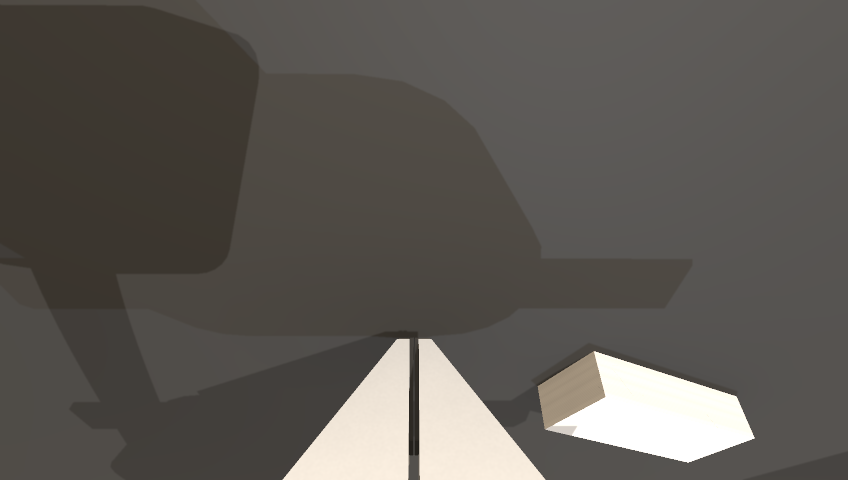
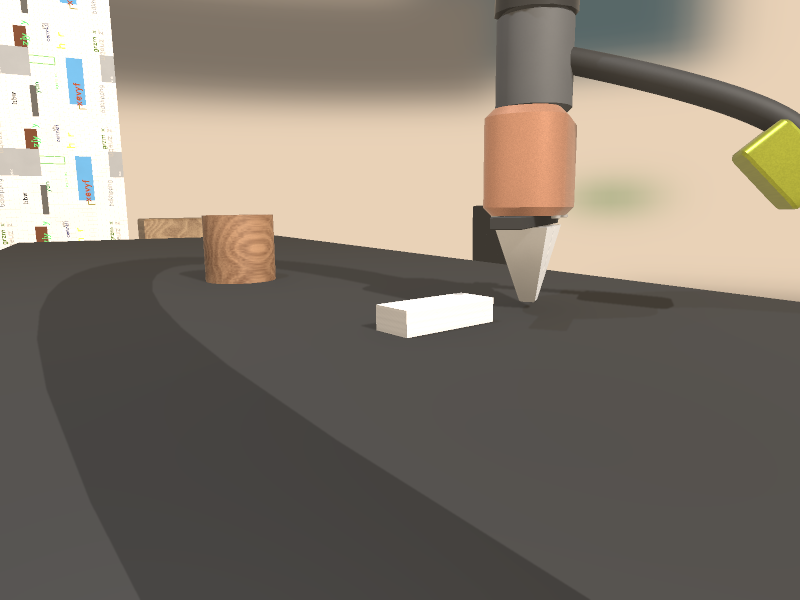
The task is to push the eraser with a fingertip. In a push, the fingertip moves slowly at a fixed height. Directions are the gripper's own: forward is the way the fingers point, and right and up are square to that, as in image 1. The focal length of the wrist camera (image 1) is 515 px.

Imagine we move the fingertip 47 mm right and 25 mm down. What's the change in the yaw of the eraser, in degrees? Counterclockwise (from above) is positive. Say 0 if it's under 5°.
0
